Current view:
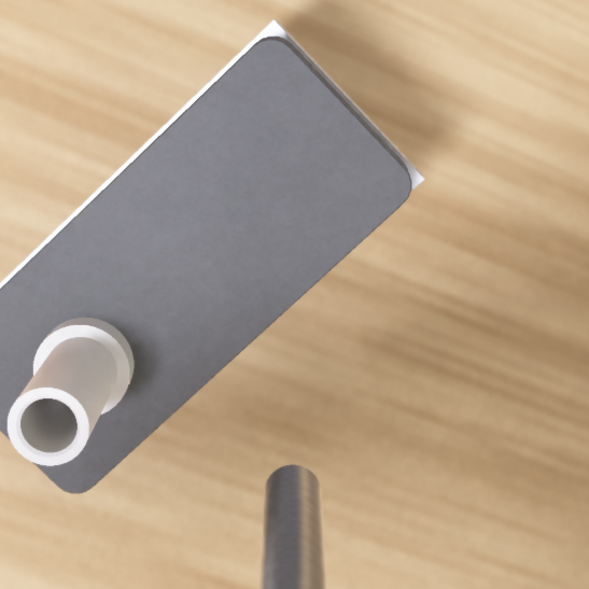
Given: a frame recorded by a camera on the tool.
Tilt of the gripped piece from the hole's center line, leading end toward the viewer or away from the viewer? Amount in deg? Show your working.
If it were straight, the gripped piece would be seen about 25° from end-on
It's seen about 22° from end-on
Its tail end leans 25 - 22 = 3° toward the viewer, so its leading end points away from the viewer
Final answer: 3 degrees away
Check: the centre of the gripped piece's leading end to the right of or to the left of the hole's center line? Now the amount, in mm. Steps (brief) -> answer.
Leading end at (292, 489), hole at (48, 426)
Gap along the axis ≈ 8.5 mm
Pushed straight in, it lands at (294, 464)
Its miss has a component of 245.9 px to the right
Scale that way ≈ 6.95 px/mm
Offset = 245.9 / 6.95 = 35.4 mm
Final answer: 35.4 mm right
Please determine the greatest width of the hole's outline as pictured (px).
58
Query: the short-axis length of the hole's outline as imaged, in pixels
54
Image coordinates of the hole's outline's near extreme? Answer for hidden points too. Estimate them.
(56, 400)
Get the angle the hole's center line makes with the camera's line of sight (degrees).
25
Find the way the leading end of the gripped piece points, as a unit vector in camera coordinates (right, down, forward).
[0.00, -0.13, 0.99]
